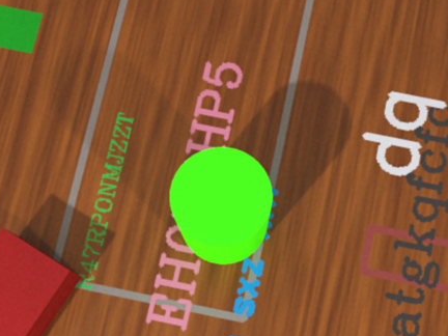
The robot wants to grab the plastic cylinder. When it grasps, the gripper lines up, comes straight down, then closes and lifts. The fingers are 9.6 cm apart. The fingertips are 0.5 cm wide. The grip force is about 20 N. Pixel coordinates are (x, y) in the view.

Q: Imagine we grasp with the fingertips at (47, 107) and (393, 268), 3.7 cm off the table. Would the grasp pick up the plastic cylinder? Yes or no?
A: No
